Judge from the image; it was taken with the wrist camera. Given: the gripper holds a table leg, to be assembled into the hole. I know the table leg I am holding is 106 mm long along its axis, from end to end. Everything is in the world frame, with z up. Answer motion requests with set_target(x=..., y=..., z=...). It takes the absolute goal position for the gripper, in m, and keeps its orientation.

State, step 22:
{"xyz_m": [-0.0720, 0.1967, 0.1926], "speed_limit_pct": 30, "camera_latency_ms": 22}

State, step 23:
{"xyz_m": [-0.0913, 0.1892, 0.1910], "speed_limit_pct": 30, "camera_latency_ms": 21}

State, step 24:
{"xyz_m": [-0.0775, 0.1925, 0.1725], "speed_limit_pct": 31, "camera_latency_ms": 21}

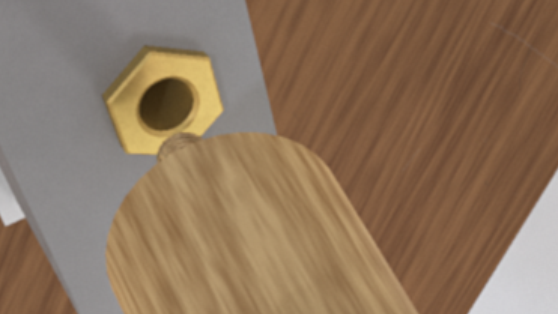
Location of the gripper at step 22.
[-0.0720, 0.1967, 0.1926]
